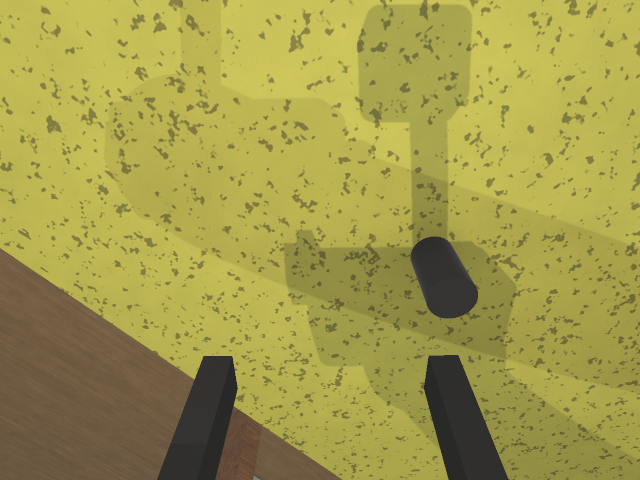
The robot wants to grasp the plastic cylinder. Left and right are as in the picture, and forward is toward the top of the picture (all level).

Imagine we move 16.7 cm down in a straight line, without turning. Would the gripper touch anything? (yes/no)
no
